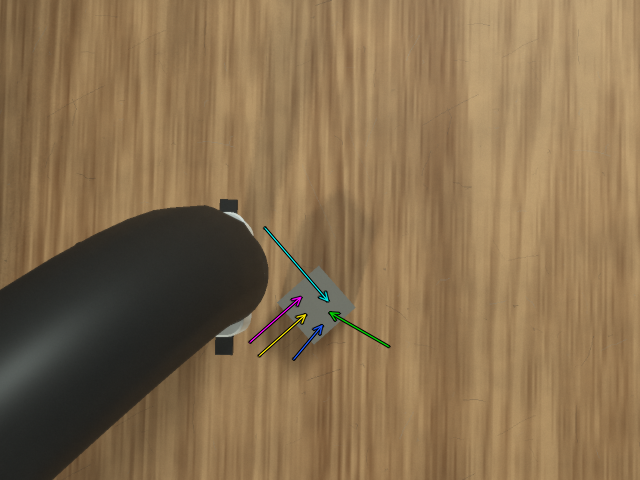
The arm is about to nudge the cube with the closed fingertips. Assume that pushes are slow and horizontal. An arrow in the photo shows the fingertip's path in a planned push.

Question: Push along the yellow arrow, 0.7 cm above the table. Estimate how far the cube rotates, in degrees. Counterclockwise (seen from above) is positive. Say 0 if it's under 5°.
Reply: 0
